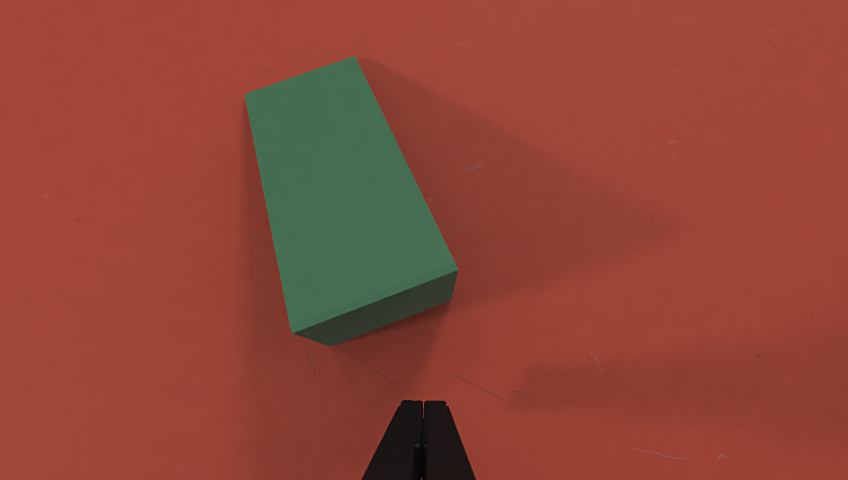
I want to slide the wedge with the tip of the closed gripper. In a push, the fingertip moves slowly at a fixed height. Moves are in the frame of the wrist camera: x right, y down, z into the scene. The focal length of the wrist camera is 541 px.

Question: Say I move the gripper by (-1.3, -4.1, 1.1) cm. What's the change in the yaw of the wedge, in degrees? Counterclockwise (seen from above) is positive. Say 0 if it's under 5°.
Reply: 0

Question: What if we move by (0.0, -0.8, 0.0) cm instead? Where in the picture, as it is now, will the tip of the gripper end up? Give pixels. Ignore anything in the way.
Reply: (423, 393)

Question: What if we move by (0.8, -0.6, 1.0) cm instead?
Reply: (451, 388)

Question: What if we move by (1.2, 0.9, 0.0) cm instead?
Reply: (467, 454)

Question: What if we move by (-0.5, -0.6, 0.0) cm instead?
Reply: (406, 399)
